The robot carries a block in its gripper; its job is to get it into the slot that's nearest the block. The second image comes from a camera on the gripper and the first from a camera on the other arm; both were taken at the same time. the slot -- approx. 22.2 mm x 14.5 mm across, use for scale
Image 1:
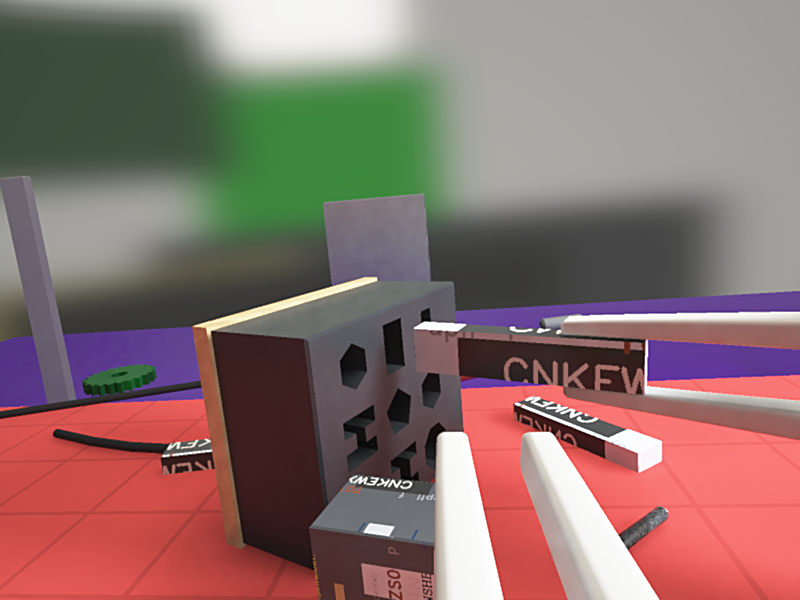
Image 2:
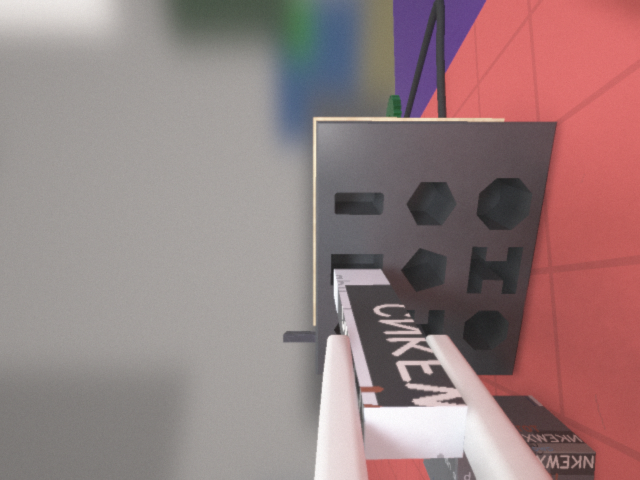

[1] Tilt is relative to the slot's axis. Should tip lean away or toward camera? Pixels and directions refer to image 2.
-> toward

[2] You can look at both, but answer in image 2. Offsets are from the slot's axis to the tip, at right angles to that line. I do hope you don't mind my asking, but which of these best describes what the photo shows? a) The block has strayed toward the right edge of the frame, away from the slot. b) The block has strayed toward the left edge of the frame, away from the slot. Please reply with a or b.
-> b

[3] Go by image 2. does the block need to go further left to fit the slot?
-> no

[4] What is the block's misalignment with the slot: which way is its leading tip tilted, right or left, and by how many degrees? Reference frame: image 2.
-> Left, 3 degrees
